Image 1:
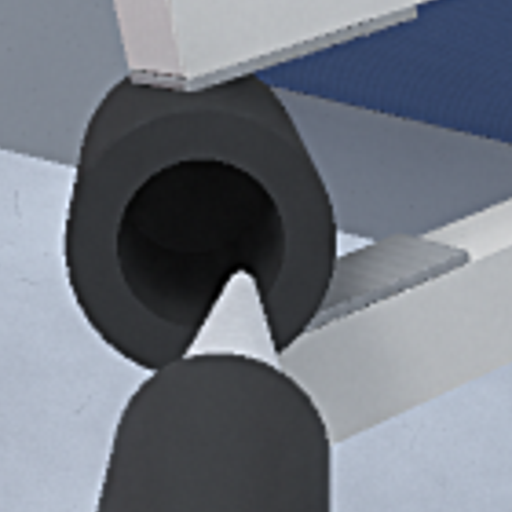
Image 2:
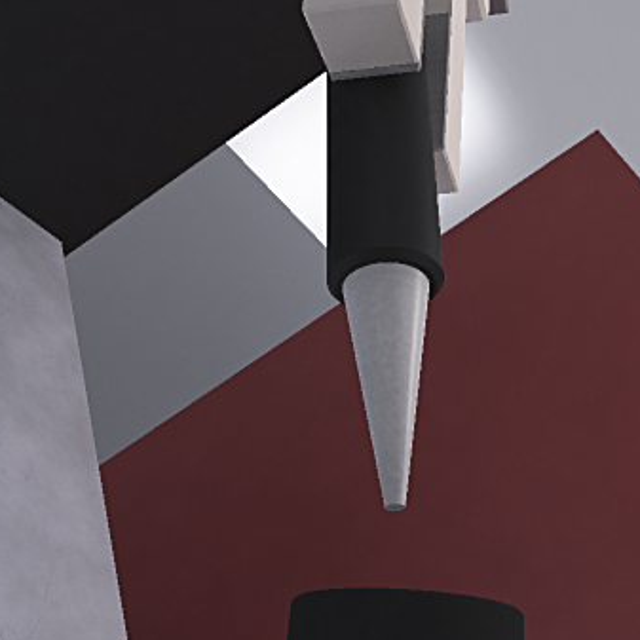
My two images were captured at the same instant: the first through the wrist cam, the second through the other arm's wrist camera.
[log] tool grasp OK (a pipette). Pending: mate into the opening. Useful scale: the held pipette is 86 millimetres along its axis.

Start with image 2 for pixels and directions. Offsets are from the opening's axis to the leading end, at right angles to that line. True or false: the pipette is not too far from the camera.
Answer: True
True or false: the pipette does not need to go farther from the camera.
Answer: False
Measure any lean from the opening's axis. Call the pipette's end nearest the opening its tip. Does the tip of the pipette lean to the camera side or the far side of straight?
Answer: It leans to the camera side, by 8°.
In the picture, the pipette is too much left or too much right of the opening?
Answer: Too much left
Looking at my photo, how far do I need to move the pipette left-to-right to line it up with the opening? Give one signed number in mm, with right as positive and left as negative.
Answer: +2 mm
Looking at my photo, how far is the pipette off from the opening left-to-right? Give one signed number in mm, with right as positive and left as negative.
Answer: -2 mm
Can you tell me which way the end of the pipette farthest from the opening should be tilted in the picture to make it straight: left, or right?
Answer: Right
